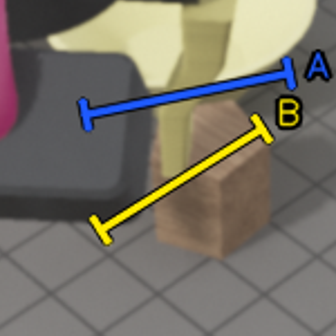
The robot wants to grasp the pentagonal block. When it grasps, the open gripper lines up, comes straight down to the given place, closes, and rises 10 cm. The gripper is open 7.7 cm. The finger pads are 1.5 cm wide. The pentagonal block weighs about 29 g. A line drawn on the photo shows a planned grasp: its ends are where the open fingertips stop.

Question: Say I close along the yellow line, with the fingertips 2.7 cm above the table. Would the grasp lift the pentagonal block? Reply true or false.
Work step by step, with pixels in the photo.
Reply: Open fingertips: (100, 230) and (261, 128)
Way in: clear.
The fingers overlap it by 1.4 cm from their tips.
Width at the pads: 4.1 cm
Once gripped, the pads press on it head-on.
Weight: about 29 g
Center of mass: (208, 178), 0.2 cm horizontally from the middle of where it's gripped
The pads can hold that.
Answer: true
